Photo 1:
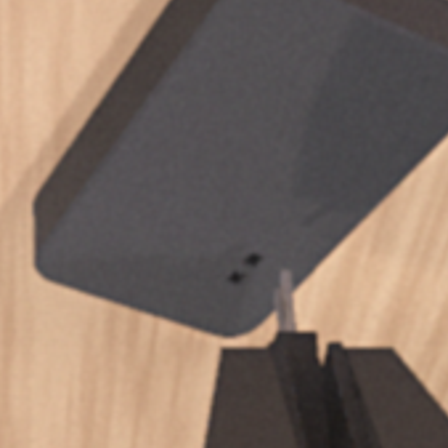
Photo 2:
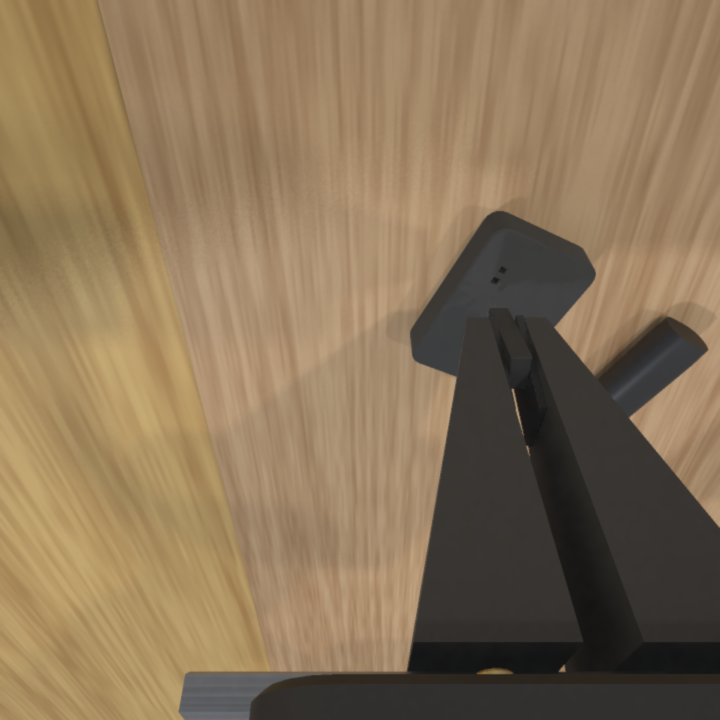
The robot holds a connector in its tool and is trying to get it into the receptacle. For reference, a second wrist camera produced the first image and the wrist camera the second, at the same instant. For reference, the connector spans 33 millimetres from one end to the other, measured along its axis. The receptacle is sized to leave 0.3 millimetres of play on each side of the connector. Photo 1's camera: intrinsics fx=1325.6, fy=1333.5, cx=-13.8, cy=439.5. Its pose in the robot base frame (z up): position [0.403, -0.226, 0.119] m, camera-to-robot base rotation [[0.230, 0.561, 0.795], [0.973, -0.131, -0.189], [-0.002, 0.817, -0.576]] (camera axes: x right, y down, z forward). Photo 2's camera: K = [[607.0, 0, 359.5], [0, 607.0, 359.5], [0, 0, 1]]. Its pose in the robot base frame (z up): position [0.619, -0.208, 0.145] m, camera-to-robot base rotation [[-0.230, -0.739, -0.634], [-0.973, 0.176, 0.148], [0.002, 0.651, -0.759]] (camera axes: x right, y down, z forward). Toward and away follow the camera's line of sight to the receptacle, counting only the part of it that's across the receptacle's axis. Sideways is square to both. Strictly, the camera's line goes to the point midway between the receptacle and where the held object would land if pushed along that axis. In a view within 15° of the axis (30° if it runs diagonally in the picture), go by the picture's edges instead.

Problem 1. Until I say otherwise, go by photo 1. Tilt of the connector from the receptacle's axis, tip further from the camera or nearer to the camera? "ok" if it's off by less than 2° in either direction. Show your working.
If it were straight, the connector would be seen about 49° from end-on
It's seen about 59° from end-on
Its tail end leans 59 - 49 = 10° further from the camera, so its tip points nearer to the camera
Answer: Nearer

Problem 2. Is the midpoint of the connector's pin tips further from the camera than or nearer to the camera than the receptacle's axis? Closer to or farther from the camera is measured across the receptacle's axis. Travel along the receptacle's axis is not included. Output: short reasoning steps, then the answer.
Photo 1: tip at (282, 281), receptacle at (245, 269)
Photo 2: tip at (490, 307), receptacle at (498, 275)
Let g be the gap along the axis, d the offset away from photo 1's camera, and s the offset to the right in photo 1
s ≈ 3.9 mm
In photo 1 it looks 2.1 mm out along the axis: 0.75 g + 0.66 d - 0.01 s = 2.1
In photo 2 it looks 7.0 mm out along the axis: 0.57 g - 0.81 d - 0.11 s = 7.0
Solving: g = 6.7 mm, d = -4.4 mm
Answer: Nearer

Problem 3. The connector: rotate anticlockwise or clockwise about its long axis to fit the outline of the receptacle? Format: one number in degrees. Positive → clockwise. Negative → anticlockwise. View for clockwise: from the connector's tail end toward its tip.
+25

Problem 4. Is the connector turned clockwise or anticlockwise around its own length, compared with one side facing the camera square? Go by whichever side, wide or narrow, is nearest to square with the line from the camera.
Clockwise
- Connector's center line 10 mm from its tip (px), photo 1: (290, 358)
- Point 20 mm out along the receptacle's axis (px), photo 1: (265, 402)
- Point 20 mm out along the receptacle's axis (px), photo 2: (513, 322)
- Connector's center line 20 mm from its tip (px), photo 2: (506, 344)
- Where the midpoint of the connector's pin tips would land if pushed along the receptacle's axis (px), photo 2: (486, 292)
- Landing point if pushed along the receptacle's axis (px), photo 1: (274, 239)
